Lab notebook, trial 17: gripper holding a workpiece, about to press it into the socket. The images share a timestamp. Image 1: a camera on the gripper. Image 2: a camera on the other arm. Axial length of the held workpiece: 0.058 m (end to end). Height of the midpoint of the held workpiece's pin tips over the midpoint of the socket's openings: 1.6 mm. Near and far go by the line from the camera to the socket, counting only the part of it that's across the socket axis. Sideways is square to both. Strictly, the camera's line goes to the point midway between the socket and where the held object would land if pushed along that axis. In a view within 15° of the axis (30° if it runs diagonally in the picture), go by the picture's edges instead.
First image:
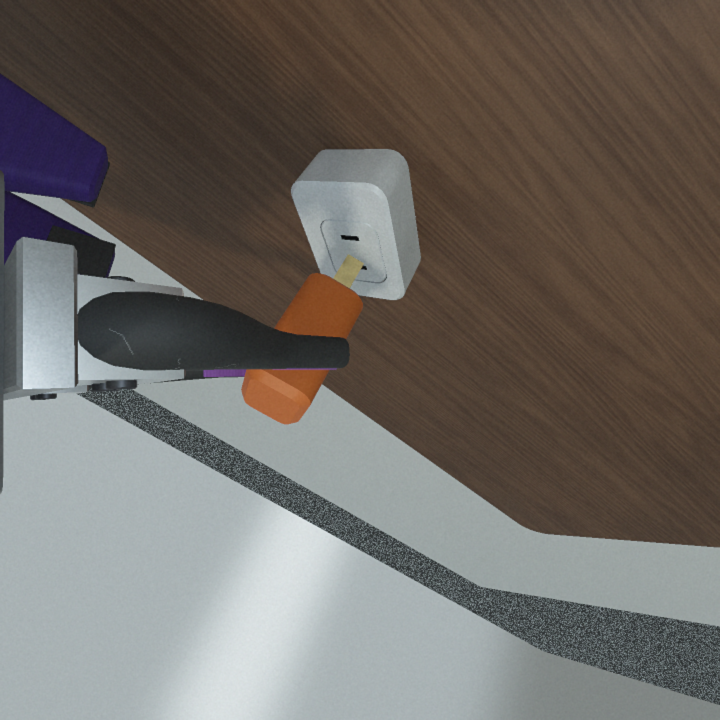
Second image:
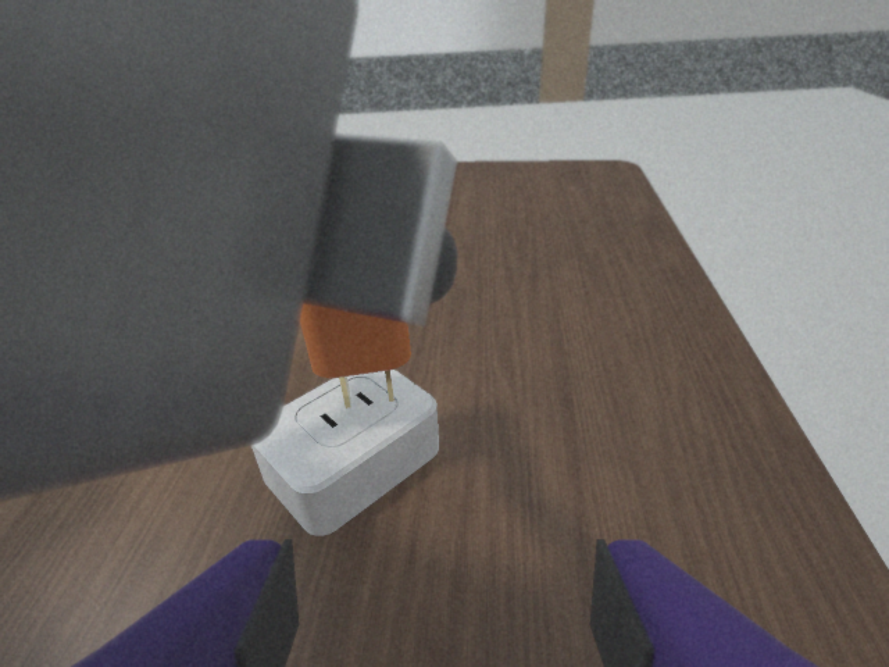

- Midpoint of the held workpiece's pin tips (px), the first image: (350, 269)
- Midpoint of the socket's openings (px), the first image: (354, 252)
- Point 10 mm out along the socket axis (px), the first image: (342, 272)
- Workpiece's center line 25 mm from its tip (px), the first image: (320, 320)
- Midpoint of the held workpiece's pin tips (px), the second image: (369, 398)
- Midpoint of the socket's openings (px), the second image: (347, 409)
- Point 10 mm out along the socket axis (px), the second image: (342, 383)
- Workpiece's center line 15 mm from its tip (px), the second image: (362, 358)
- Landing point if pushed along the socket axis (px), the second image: (370, 402)
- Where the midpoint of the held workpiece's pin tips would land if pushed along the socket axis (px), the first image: (352, 266)
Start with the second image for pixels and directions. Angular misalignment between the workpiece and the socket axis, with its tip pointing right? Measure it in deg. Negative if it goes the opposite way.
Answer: +1
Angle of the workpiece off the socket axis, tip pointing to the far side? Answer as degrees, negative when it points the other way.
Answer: 0
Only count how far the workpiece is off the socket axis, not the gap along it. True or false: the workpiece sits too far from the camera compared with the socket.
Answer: True
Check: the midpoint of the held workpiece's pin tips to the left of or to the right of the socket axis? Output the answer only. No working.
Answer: Right
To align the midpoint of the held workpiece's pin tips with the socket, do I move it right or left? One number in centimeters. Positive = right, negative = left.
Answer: -0.70
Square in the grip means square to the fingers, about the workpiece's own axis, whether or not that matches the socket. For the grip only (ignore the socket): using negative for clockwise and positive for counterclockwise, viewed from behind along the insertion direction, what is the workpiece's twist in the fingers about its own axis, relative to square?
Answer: 30°
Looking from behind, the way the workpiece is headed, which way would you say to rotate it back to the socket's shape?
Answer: Counterclockwise.
